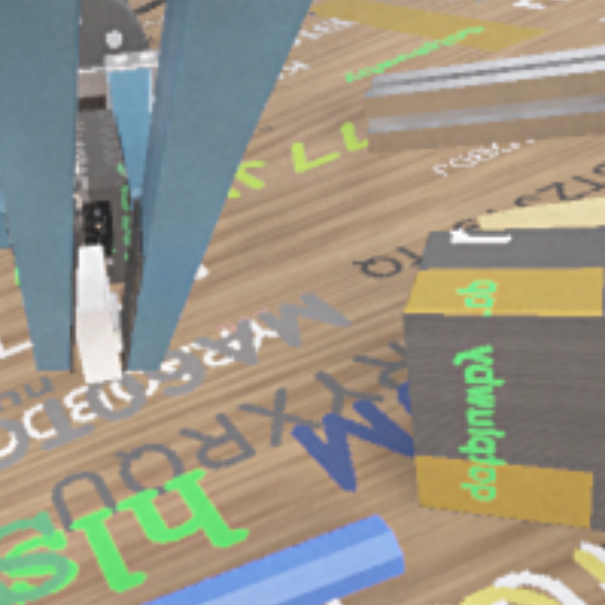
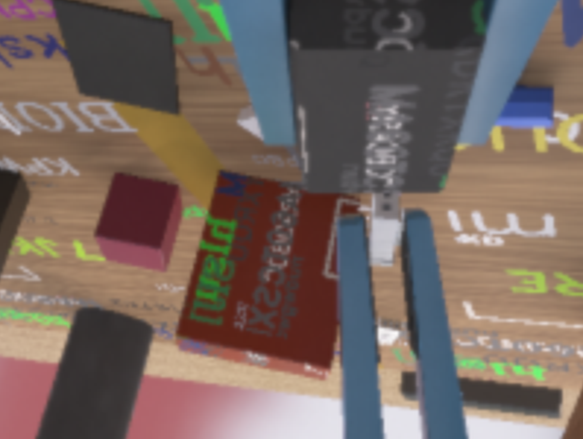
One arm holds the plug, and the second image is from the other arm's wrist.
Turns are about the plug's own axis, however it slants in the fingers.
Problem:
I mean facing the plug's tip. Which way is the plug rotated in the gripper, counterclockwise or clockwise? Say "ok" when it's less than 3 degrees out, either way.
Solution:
Clockwise
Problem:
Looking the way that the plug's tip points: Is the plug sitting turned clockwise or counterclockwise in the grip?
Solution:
Counterclockwise
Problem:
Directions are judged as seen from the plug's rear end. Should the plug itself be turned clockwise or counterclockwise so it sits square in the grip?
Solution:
Clockwise
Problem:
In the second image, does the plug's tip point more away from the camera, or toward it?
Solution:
Toward
